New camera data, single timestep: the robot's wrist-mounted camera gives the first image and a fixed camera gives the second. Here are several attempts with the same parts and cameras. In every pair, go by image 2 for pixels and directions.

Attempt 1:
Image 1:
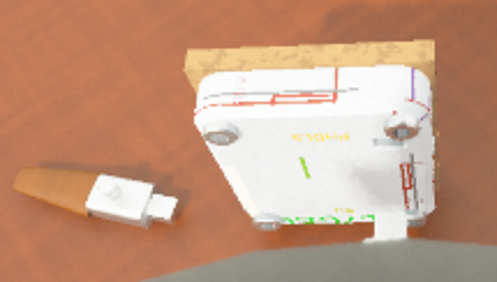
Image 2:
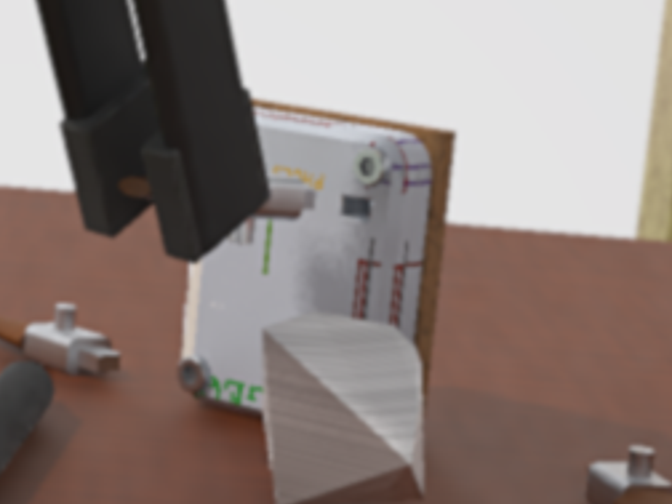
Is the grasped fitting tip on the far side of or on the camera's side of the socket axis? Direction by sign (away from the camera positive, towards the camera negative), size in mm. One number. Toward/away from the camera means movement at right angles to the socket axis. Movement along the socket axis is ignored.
-1.3
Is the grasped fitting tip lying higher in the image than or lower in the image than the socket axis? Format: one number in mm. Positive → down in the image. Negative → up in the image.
-2.5
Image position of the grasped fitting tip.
(303, 198)
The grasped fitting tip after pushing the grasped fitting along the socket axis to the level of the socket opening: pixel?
(360, 193)

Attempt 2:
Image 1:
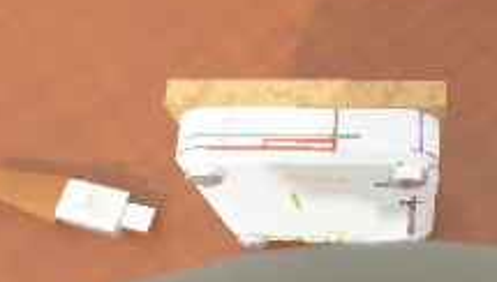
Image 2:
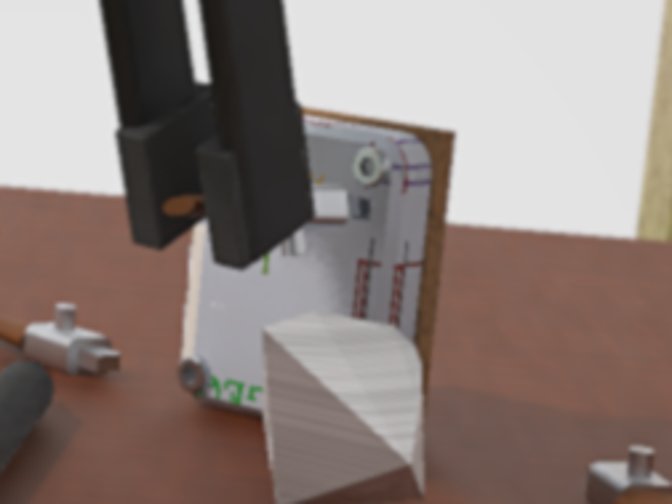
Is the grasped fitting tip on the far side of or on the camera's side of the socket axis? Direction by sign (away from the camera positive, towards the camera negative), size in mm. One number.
-1.2
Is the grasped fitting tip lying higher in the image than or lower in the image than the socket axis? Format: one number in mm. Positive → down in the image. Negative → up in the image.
-0.2
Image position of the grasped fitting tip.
(347, 208)
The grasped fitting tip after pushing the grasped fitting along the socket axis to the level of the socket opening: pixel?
(361, 207)

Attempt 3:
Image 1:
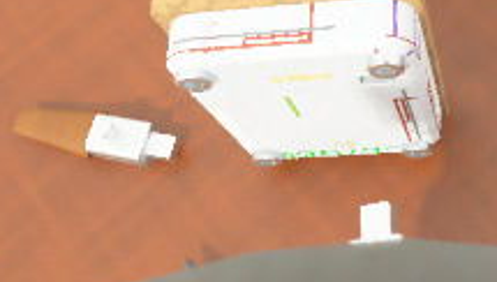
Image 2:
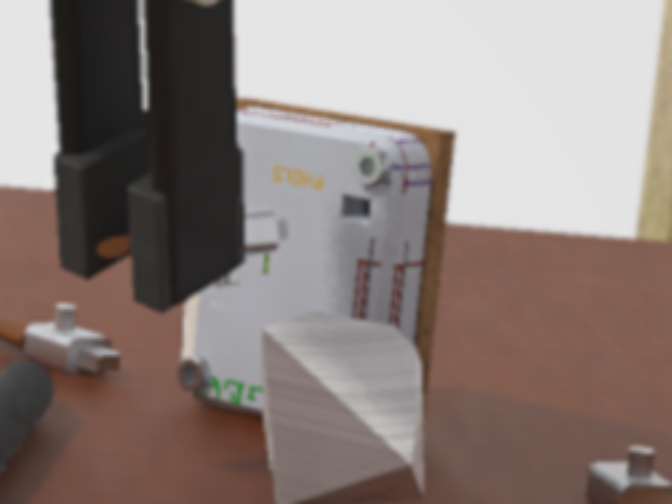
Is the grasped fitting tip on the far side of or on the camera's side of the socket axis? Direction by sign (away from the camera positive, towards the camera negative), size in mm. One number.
0.6
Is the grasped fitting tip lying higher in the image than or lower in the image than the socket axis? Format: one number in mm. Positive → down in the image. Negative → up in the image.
2.7
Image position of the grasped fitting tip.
(274, 231)
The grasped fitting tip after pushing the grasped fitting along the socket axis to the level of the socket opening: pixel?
(354, 224)

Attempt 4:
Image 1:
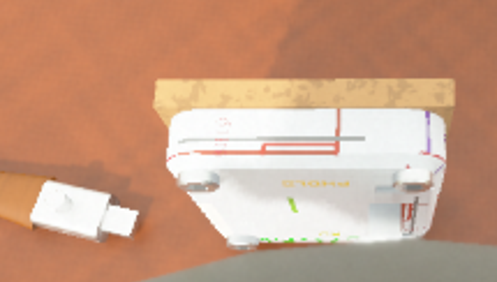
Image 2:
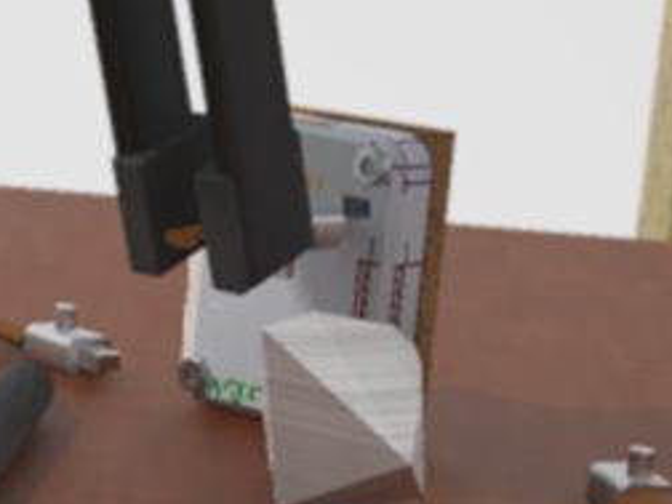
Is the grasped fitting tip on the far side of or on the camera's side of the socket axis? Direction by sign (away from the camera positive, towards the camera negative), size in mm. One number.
2.1
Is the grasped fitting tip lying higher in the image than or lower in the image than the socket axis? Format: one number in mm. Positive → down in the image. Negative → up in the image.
2.7
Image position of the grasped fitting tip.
(340, 225)
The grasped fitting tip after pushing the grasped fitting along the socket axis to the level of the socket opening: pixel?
(347, 224)
